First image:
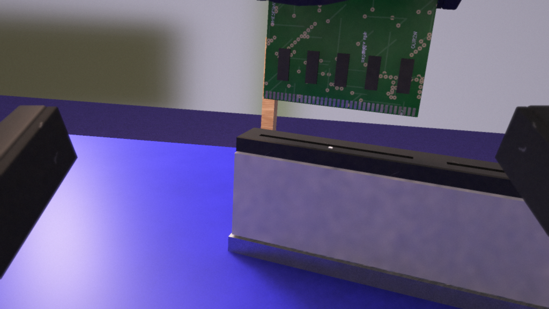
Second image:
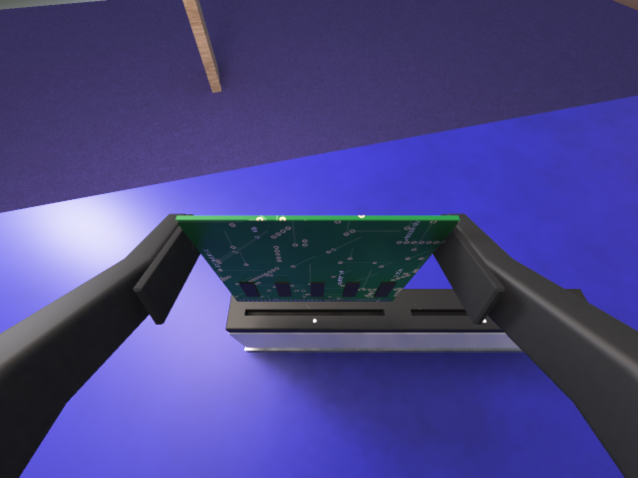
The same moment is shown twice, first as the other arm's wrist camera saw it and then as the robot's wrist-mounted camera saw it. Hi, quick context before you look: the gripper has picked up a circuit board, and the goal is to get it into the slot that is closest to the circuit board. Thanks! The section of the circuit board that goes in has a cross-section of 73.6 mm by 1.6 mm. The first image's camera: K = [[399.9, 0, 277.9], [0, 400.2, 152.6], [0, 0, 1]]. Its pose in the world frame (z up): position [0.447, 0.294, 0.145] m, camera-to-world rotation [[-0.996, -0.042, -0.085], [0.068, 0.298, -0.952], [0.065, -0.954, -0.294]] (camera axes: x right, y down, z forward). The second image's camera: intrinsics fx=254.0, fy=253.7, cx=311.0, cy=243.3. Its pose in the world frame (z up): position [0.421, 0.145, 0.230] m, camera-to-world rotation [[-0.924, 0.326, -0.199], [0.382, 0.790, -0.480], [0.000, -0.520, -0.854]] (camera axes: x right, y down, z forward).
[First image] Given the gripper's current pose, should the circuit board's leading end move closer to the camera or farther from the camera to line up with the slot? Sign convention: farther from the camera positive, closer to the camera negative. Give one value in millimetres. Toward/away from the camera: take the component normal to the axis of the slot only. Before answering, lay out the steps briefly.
The first image: bottom at (336, 107), slot at (332, 145)
The second image: bottom at (314, 300), slot at (314, 312)
Let g be the gap along the axis, d the offset away from the first image's camera, and s the offset to the right in the first image
s ≈ -0.1 mm
In the first image it looks 18.4 mm out along the axis: 0.96 g + 0.27 d = 18.4
In the second image it looks 5.5 mm out along the axis: 0.28 g + 0.94 d + 0.2 s = 5.5
Solving: g = 19.1 mm, d = 0.2 mm
Answer: -0.2
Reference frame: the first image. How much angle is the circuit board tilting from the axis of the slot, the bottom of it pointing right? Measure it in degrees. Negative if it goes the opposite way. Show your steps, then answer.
Bottom at (336, 107)
30 mm back along its center line: (343, 41)
If it were straight, that would be at (343, 41)
The difference has a component of 0.0 px right
At about 2.23 px/mm, that's 0.0 / 2.23 = 0.0 mm
Its top leans asin(0.0 / 30) = 0° that way
Answer: 0
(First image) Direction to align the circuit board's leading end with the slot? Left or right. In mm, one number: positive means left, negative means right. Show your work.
Bottom at (336, 107), slot at (332, 145)
Gap along the axis ≈ 19.0 mm
Pushed straight in, it lands at (332, 145)
Its miss has a component of 0.1 px left
Scale that way ≈ 2.07 px/mm
Offset = 0.1 / 2.07 = 0.0 mm
Answer: 0.0
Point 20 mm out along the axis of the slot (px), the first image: (336, 105)
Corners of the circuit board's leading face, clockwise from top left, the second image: (241, 298), (388, 298), (388, 302), (240, 302)
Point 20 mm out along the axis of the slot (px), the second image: (315, 300)
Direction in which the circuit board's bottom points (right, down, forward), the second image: [0.00, 0.52, 0.85]
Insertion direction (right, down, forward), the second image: [0.00, 0.52, 0.85]
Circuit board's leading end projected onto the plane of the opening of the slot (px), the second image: (314, 311)
